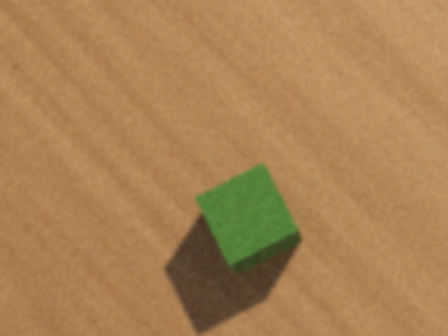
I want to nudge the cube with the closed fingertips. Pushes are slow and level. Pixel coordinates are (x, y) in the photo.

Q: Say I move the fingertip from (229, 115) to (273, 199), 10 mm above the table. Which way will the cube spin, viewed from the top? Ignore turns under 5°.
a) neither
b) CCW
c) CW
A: c
